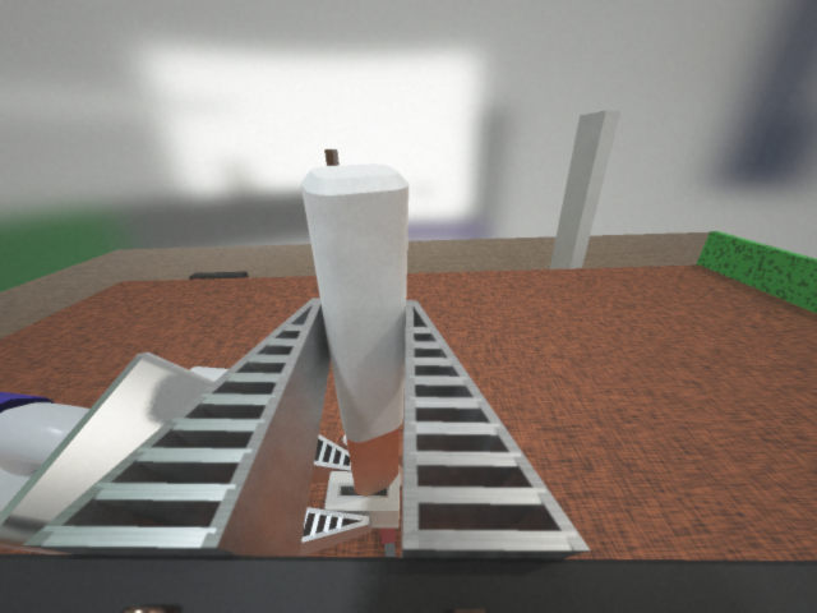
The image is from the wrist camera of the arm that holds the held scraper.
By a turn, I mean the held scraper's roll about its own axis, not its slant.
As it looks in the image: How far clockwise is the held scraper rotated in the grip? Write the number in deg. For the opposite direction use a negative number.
-24

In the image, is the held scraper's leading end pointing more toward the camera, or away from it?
away

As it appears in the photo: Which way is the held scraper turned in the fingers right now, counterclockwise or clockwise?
counterclockwise

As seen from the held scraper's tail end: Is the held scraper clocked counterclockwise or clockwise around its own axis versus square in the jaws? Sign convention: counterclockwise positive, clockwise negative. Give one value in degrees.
+24

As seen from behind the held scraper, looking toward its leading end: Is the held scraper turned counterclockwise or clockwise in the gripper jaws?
counterclockwise
